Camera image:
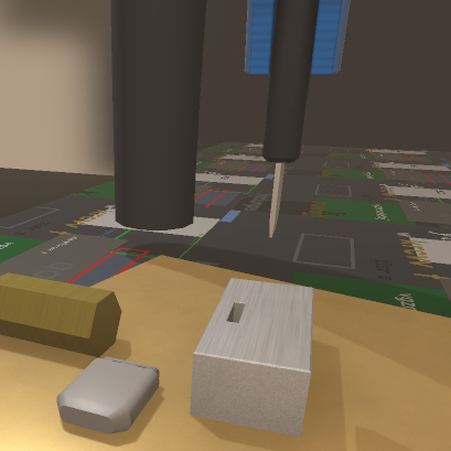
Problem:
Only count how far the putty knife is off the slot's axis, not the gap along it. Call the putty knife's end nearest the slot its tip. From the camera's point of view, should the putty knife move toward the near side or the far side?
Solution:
Toward the far side.
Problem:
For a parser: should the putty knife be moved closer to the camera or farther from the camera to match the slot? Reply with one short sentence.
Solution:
It should be moved farther from the camera.
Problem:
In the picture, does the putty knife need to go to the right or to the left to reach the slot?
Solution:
It needs to go to the left.
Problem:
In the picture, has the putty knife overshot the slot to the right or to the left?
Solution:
It has overshot to the right.
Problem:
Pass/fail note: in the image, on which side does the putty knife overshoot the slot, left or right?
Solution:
Right
